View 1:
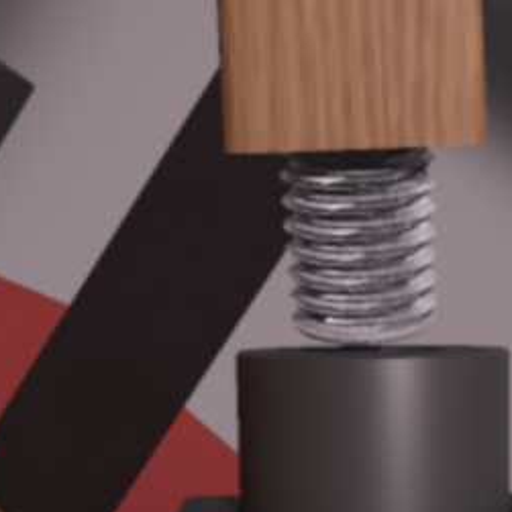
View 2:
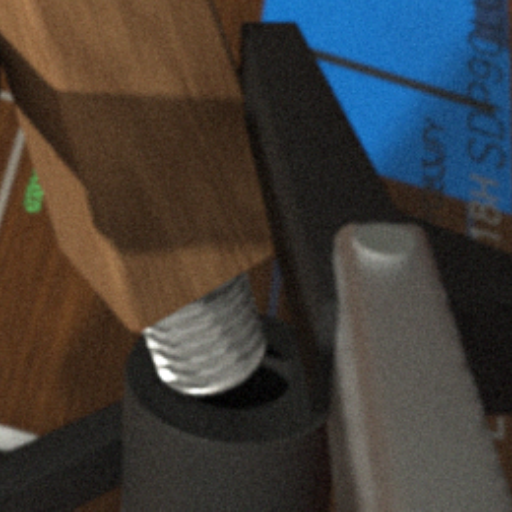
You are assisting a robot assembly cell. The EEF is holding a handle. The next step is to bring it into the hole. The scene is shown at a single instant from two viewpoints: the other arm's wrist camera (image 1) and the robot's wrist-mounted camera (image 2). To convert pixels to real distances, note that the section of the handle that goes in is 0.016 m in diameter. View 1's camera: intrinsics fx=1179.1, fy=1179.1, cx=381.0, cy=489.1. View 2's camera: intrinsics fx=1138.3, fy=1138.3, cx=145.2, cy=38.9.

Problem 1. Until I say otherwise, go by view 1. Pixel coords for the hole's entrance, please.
(372, 349)
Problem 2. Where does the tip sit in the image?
(364, 321)
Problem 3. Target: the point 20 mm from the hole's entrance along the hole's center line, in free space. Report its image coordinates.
(370, 163)
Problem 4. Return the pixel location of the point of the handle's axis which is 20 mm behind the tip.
(355, 131)
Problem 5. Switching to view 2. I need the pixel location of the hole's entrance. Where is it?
(232, 370)
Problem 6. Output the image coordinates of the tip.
(212, 354)
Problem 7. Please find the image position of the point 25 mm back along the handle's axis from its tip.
(164, 213)
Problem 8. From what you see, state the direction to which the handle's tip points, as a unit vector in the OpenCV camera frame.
[0.27, 0.85, 0.45]
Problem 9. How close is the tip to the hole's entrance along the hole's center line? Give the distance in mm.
3 mm
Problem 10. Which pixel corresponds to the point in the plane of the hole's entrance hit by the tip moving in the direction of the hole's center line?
(211, 372)
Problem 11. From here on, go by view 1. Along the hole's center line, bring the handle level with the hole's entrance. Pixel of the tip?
(364, 350)
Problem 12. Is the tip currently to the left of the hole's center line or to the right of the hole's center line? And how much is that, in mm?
1 mm left
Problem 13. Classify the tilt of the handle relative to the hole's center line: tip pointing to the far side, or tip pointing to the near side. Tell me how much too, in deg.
18° to the far side
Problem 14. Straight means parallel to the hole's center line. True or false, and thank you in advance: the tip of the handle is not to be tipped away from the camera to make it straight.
True
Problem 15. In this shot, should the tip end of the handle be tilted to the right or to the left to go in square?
It should be tilted to the left.
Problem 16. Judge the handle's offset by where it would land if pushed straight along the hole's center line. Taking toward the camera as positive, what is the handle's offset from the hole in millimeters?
3 mm
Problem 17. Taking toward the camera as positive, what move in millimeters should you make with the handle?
-3 mm
